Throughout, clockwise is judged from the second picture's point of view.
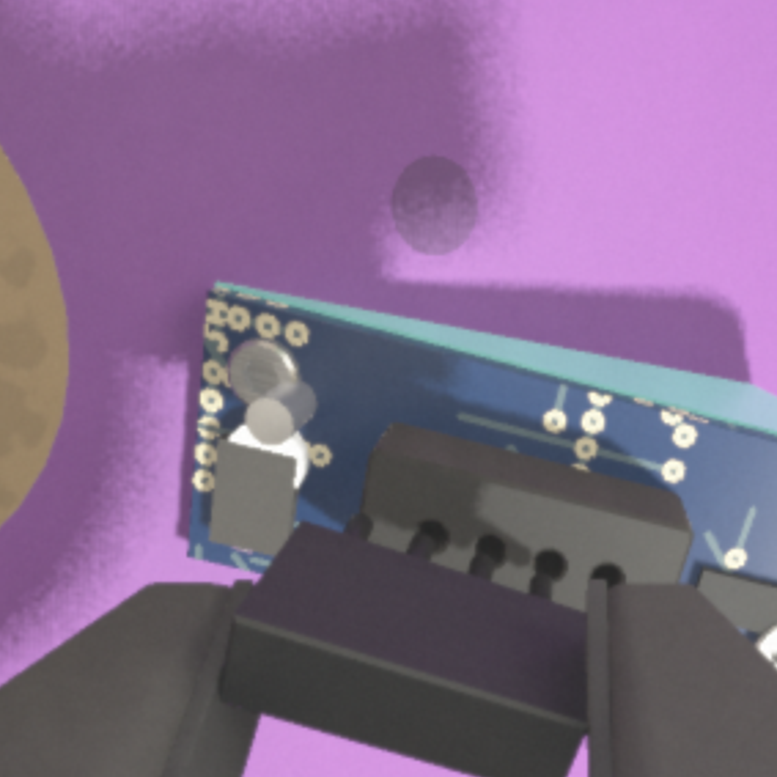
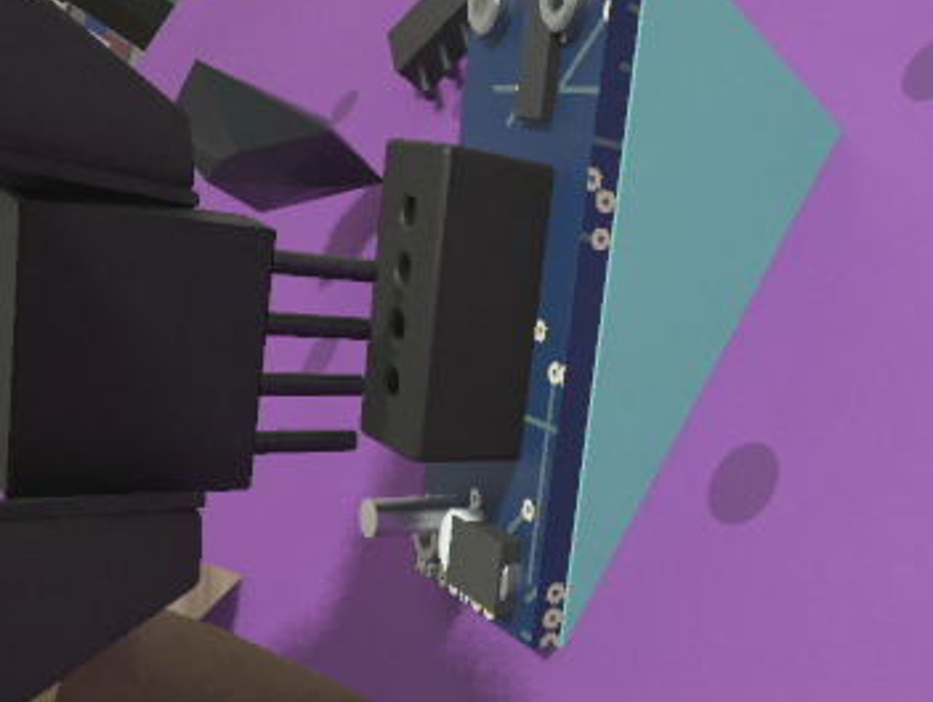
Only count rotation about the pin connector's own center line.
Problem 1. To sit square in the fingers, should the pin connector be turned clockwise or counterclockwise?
counterclockwise

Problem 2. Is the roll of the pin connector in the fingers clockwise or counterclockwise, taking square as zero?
clockwise

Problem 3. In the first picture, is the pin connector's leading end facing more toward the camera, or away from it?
away
